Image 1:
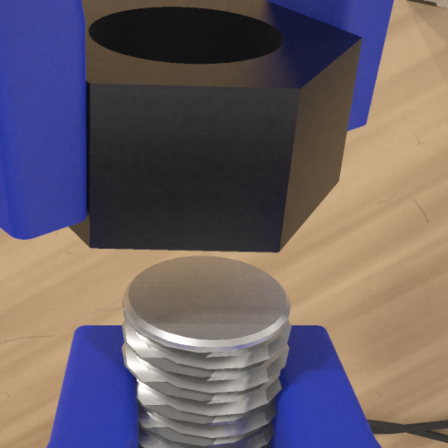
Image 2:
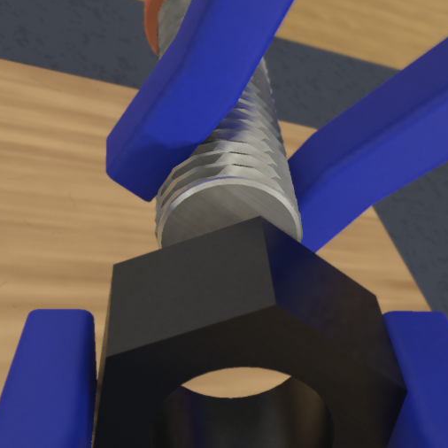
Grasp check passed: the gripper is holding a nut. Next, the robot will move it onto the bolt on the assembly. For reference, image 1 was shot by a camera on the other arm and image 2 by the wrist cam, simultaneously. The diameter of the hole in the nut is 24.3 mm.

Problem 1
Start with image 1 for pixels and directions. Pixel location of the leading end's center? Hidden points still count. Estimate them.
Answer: [176, 179]
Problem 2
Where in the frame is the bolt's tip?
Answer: [206, 294]
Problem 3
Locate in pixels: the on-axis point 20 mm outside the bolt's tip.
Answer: [213, 161]
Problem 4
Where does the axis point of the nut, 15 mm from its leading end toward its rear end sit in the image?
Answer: [183, 74]
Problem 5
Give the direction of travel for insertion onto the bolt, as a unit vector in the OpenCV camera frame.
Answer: [0.00, 0.89, 0.46]
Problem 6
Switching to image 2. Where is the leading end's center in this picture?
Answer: [231, 338]
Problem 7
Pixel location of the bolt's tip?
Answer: [229, 241]
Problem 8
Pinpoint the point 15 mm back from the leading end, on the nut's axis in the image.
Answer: [238, 408]
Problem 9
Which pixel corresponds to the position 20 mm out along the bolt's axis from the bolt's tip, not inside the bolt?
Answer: [238, 324]
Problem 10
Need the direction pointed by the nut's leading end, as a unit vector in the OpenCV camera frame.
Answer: [0.03, -0.52, 0.85]
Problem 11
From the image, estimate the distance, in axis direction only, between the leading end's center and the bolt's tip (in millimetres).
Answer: 14.8
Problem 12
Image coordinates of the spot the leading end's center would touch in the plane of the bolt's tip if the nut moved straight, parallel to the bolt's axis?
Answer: [225, 277]
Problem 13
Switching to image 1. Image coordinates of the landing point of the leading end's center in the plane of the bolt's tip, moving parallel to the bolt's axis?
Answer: [174, 272]
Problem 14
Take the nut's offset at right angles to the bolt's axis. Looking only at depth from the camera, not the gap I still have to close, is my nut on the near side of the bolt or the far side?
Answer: It's on the far side.
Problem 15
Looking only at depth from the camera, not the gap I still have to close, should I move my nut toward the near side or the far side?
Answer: Toward the near side.
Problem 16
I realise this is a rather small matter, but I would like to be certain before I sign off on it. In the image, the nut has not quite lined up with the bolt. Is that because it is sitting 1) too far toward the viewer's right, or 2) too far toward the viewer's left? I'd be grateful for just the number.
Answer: 2
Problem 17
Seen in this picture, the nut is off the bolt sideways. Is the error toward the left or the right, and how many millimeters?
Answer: Toward the left, 4.7 mm
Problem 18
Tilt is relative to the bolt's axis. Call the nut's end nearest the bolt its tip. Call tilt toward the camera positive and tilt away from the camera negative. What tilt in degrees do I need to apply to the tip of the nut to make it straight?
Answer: +2°
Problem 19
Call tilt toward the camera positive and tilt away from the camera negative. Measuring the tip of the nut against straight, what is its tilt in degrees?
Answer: -2°
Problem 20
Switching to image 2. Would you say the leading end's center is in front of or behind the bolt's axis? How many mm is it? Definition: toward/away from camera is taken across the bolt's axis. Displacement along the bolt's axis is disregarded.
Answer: 7.2 mm behind
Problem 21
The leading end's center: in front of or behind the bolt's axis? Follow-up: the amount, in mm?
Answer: 7.2 mm behind
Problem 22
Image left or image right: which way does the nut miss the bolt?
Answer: Image left
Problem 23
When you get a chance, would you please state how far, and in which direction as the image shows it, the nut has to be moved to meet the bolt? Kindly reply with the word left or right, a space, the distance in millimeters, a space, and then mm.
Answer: right 1.2 mm
